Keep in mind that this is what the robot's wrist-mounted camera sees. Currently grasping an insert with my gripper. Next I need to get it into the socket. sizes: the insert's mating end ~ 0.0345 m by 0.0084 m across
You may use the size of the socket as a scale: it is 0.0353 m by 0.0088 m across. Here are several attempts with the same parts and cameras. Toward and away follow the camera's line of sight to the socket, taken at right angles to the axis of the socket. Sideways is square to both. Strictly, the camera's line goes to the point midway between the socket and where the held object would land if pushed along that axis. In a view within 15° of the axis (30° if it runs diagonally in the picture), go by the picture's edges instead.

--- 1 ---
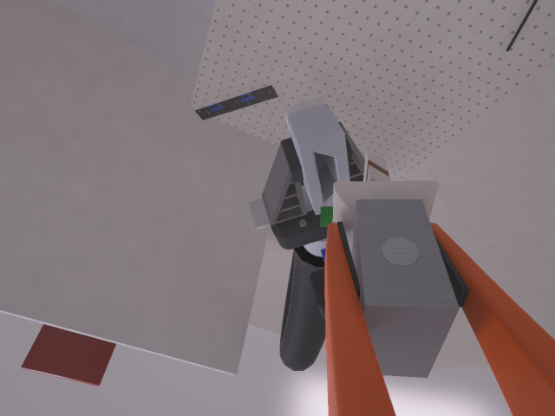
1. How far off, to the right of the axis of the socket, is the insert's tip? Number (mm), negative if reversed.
18.7
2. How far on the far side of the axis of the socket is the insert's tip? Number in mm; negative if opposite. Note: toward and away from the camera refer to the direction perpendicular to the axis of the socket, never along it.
-2.2
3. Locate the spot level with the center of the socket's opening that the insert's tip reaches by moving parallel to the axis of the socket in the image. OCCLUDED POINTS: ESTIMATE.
[362, 156]

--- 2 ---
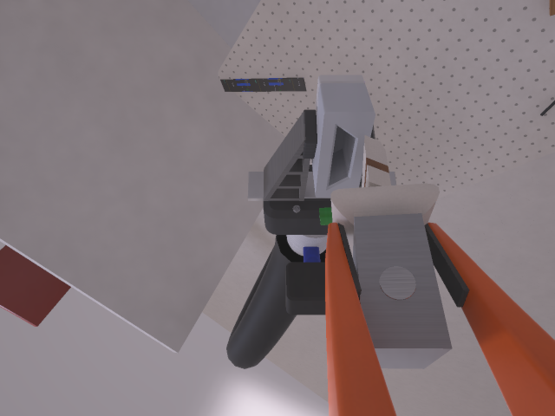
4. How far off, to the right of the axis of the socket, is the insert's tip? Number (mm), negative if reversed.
12.5
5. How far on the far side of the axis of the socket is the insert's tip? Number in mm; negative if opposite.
-3.2
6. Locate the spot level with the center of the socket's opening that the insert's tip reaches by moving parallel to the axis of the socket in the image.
[368, 146]
